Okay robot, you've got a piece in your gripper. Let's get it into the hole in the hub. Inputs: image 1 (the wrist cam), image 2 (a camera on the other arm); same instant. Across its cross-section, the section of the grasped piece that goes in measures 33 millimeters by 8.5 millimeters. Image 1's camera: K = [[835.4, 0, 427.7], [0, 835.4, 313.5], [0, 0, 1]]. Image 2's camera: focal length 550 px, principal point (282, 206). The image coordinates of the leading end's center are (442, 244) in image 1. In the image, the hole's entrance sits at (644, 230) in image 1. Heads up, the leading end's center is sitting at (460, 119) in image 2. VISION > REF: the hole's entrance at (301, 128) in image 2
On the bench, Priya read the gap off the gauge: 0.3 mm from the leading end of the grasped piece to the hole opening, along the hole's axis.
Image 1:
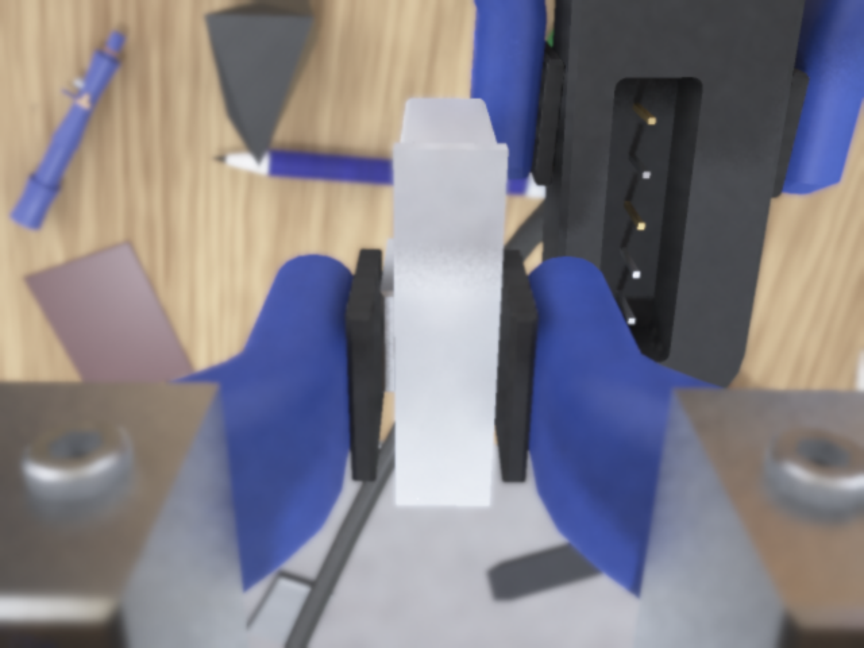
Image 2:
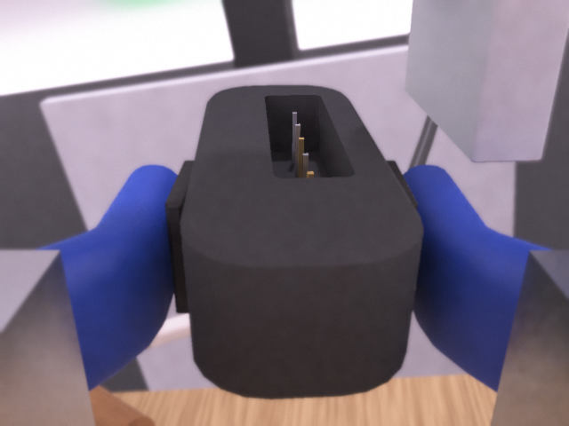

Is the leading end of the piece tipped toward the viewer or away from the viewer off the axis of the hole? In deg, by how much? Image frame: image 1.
toward, 0.8°
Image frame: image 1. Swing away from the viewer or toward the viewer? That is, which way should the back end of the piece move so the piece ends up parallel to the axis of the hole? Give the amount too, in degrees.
toward, 0.8°
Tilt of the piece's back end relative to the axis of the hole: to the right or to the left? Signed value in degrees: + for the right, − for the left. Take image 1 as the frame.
0.7
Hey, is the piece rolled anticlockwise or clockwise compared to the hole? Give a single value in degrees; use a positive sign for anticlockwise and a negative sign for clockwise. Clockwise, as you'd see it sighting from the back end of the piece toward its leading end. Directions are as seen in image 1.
-1.2
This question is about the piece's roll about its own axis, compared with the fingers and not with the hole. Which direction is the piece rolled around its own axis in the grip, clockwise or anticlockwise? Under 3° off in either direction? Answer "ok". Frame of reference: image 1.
ok
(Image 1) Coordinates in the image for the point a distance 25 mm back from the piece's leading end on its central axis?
(446, 345)
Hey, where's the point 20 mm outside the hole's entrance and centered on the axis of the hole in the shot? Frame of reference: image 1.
(691, 302)
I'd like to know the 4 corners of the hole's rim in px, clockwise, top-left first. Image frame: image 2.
(264, 95), (320, 94), (356, 176), (273, 178)
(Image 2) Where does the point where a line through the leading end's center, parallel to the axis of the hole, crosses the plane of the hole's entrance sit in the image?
(459, 122)
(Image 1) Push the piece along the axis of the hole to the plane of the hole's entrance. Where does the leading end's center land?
(442, 243)
